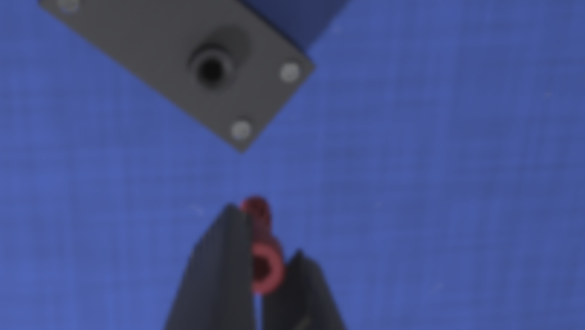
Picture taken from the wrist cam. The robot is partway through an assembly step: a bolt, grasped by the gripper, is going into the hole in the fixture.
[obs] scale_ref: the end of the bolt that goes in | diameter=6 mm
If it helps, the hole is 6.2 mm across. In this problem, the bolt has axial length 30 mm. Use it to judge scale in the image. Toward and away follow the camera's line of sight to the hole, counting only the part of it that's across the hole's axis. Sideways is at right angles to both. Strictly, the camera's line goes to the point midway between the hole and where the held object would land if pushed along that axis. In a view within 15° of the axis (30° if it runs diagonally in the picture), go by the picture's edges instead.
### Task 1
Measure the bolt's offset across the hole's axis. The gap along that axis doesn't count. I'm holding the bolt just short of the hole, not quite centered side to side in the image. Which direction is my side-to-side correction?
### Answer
Rightward.
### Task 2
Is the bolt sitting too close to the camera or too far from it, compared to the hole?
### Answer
Too far
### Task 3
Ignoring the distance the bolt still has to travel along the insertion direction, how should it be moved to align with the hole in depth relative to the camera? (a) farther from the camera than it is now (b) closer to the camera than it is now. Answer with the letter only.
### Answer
b
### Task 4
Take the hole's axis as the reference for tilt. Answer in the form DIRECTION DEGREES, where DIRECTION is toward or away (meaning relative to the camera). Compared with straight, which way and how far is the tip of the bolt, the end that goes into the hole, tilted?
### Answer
away 11
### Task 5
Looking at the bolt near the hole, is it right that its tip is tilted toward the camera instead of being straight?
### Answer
No
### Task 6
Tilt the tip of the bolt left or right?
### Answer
Left
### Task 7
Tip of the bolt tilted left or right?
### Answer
Right
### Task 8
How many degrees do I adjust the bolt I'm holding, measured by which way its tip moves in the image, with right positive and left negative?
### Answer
-6°
